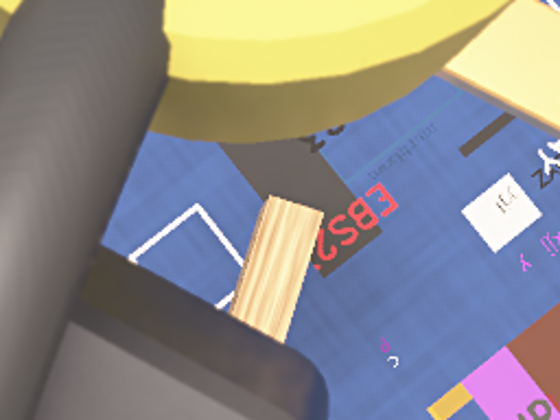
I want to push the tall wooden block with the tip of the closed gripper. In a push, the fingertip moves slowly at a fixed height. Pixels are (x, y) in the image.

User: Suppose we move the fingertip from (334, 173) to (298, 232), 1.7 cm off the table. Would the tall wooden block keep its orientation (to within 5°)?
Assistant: Yes.
